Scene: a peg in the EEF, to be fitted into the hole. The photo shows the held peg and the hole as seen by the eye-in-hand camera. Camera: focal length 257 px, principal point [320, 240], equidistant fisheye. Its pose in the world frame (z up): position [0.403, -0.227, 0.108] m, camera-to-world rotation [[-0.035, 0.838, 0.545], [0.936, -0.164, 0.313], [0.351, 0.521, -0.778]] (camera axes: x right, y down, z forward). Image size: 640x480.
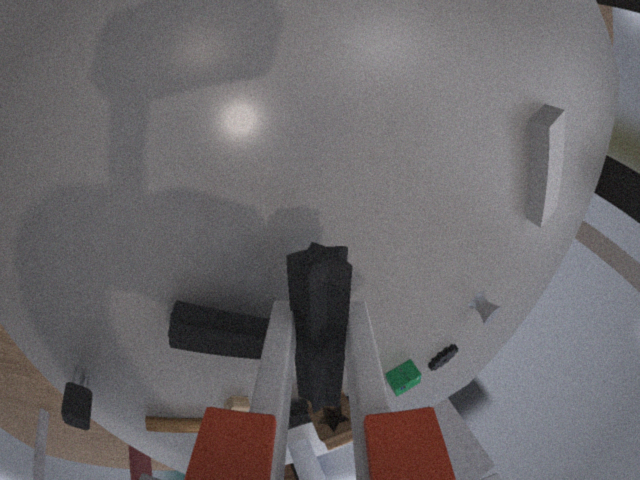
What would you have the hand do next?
Swing the peg's tail end 9° left and 14° down in the image, pivoting on its tip. Roll it 20° counterclockwise, as seen from its tail end. Then slide it straight in.
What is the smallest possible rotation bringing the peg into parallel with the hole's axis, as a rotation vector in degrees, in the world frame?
[-2, 10, 14]
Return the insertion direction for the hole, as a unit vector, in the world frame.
[0.98, 0.22, 0.00]
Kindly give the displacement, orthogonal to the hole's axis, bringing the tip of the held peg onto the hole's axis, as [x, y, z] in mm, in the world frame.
[0.0, -0.1, 0.0]
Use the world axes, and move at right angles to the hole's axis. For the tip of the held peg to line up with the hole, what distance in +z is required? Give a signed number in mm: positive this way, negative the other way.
0.0
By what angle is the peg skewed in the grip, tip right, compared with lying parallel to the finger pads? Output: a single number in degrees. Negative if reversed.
0
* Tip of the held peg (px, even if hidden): [320, 397]
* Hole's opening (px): [332, 416]
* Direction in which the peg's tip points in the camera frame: [0.00, 0.92, 0.39]
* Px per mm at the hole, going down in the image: 1.1
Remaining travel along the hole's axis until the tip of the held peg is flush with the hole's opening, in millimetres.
Unclear when looking along the axis: probably 54 to 77 mm. A side view would help.
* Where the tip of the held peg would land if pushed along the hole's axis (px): [332, 416]
